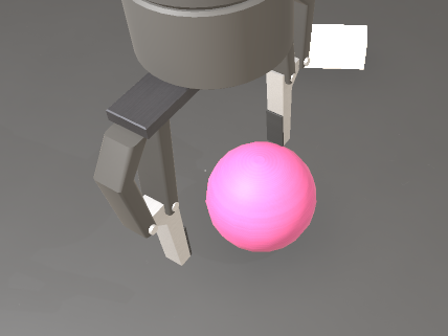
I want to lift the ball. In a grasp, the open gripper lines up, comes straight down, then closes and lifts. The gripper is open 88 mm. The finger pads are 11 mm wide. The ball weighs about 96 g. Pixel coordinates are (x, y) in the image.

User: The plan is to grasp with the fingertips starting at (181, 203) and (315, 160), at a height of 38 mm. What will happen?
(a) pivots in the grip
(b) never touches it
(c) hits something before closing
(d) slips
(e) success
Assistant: e
